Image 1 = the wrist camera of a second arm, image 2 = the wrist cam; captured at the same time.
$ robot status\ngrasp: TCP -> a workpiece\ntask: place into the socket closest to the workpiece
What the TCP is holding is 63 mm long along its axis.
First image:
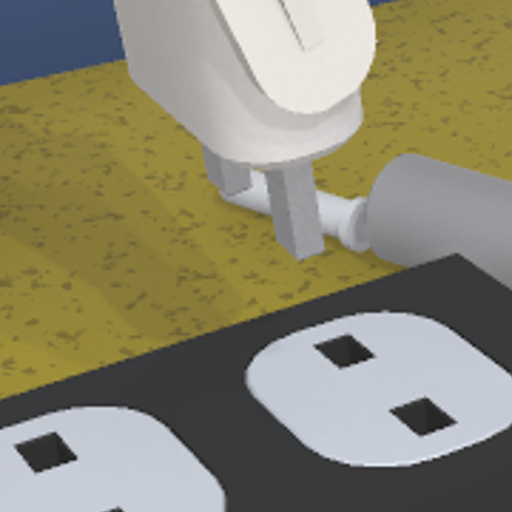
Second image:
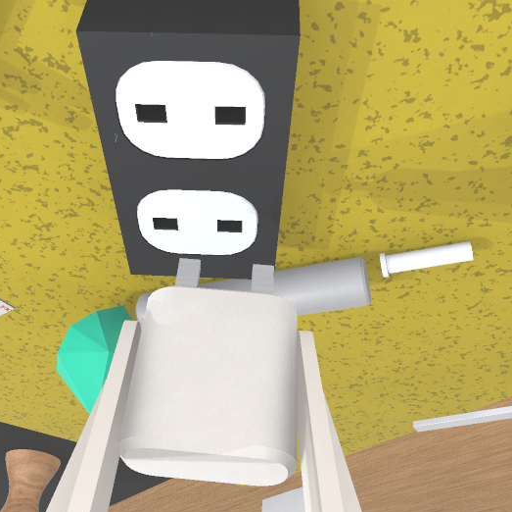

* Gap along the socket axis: 24 mm
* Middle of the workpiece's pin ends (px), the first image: (264, 216)

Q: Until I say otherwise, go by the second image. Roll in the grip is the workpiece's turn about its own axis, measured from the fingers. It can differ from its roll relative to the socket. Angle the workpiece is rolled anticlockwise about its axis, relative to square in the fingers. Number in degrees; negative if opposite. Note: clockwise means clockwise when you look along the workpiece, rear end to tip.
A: 1
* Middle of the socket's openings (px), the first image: (382, 382)

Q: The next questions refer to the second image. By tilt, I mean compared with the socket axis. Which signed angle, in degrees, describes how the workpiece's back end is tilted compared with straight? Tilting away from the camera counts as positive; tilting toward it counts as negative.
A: -4°

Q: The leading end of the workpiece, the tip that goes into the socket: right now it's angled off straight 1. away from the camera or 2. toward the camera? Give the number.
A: 1
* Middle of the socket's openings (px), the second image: (197, 225)
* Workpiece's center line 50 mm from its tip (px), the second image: (210, 415)
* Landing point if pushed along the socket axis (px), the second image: (230, 205)
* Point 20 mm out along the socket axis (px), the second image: (192, 272)
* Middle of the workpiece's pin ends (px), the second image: (226, 265)
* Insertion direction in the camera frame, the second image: [0.06, -0.81, 0.58]

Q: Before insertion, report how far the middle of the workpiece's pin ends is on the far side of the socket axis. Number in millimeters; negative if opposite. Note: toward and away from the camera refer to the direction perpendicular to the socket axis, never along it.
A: -11

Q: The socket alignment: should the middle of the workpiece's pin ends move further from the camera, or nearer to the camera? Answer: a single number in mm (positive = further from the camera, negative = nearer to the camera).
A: 11

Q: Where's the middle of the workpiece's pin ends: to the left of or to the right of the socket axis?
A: Right

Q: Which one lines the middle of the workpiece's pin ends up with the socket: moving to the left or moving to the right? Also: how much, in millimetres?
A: Left, 10 mm
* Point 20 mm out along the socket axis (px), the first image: (373, 255)
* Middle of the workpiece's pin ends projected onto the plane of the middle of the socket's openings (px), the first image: (281, 371)

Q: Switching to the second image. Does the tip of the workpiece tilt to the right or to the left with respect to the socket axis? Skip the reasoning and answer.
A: Right

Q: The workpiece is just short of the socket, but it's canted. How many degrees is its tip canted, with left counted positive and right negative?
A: -2°
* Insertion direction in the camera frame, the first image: [0.03, 0.81, 0.58]

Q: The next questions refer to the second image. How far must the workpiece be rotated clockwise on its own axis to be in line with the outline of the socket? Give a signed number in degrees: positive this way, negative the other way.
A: -2

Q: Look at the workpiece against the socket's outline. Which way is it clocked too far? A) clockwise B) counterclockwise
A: A
